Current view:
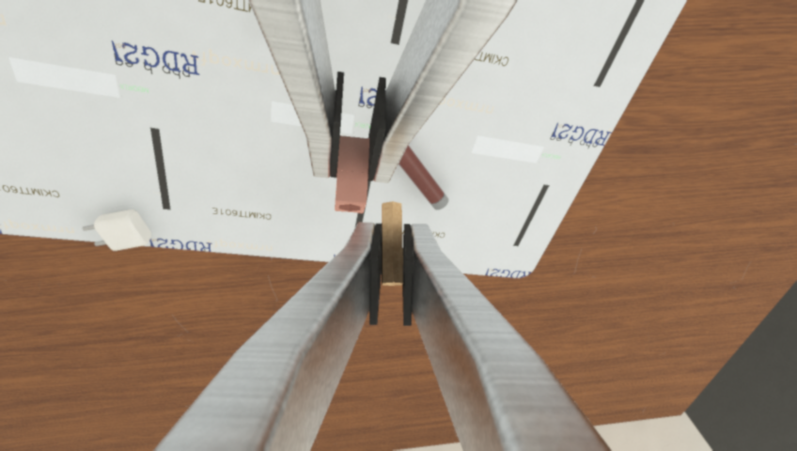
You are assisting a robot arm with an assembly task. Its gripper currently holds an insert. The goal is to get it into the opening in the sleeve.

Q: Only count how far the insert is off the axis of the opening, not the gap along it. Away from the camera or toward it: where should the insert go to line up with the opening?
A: Away from it

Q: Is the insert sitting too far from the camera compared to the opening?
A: No

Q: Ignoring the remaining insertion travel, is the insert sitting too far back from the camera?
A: No.

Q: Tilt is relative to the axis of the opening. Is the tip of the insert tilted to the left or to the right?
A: The tip is tilted to the left.

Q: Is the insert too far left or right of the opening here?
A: right

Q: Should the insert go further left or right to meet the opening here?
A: left

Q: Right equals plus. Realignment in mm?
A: -14 mm
